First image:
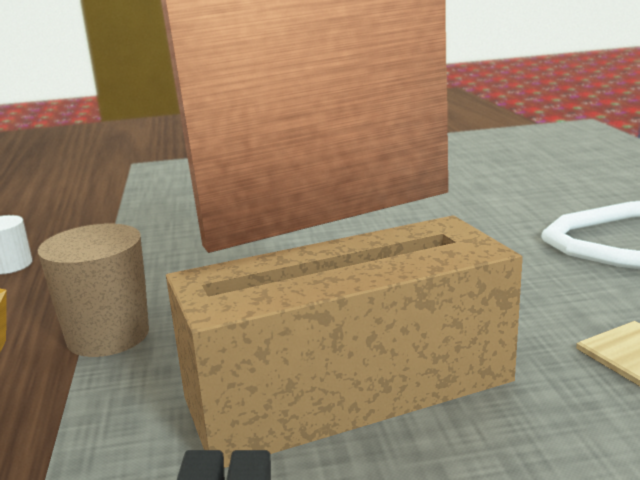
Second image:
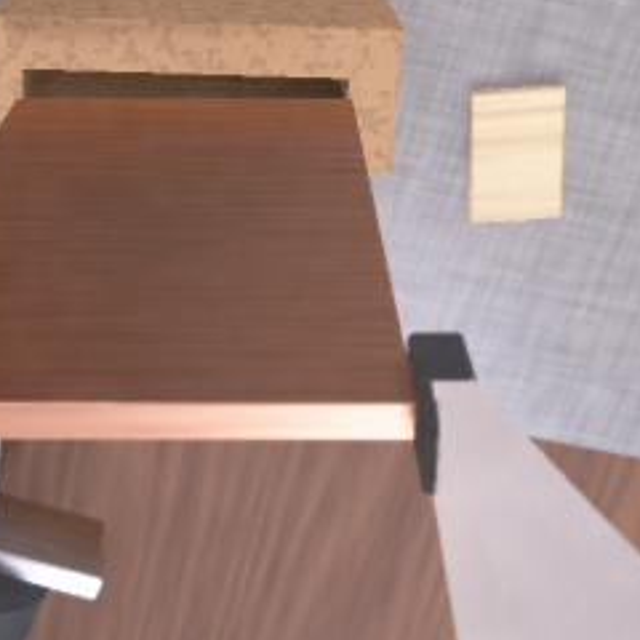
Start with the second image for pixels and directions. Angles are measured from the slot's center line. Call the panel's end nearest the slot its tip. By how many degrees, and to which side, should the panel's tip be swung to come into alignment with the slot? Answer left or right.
2 degrees, left
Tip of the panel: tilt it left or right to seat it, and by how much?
Left by 2°
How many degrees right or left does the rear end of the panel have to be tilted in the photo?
2° right.
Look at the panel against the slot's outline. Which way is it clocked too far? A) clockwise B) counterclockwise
B
